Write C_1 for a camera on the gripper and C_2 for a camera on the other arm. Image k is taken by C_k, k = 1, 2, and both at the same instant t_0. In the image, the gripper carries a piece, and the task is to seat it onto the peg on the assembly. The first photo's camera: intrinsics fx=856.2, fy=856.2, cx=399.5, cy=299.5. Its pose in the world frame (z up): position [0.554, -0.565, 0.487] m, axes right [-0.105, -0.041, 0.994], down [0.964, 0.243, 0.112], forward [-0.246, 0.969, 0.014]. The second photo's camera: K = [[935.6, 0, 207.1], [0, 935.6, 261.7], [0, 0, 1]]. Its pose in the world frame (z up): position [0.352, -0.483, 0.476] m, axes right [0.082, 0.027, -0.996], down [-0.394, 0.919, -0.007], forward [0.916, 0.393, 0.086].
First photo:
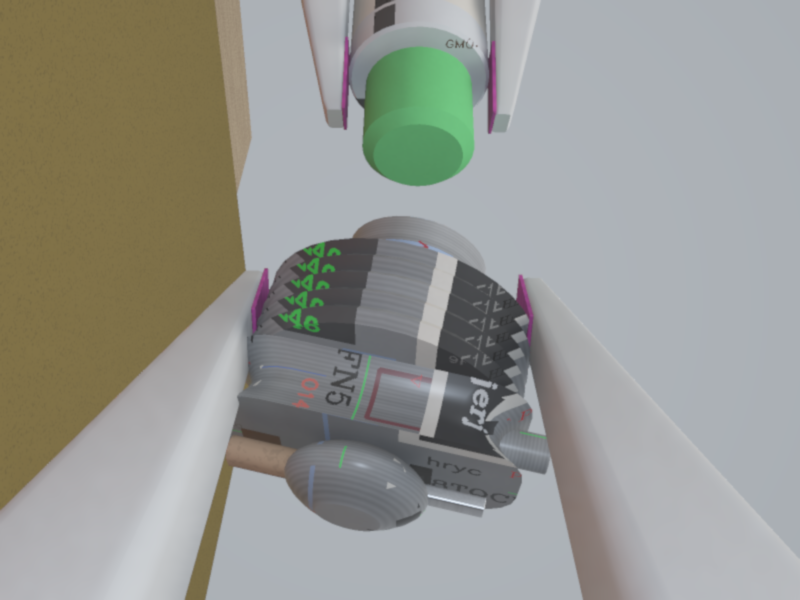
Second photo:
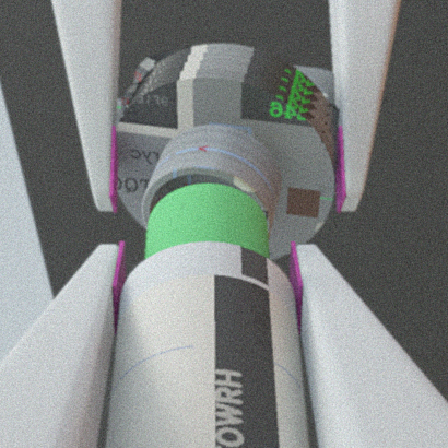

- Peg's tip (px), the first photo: [418, 156]
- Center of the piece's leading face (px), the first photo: [417, 260]
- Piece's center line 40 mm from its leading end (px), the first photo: [359, 473]
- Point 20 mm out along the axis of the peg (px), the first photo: [417, 250]
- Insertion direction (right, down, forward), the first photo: [0.02, -0.83, 0.55]
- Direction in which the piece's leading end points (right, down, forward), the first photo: [0.23, -0.81, 0.54]
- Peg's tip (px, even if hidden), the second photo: [207, 223]
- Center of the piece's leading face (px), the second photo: [205, 220]
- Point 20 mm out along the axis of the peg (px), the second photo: [207, 150]
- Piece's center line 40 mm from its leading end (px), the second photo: [245, 102]
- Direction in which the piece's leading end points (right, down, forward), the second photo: [-0.21, 0.66, -0.72]
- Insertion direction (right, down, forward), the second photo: [0.00, 0.68, -0.74]
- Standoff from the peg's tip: 14 mm
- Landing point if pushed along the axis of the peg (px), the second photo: [205, 272]
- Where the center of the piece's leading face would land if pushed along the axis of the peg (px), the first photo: [417, 198]
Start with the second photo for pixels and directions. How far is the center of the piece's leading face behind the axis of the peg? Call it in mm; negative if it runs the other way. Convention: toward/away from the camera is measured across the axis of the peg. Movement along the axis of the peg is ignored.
11
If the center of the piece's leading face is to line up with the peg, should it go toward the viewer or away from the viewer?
Toward
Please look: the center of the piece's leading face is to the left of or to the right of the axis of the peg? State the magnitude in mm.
0 mm
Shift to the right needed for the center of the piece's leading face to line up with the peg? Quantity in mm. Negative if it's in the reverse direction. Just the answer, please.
0
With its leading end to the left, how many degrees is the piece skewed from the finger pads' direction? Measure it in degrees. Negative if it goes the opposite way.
12
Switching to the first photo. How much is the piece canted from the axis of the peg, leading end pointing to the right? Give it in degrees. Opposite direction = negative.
12
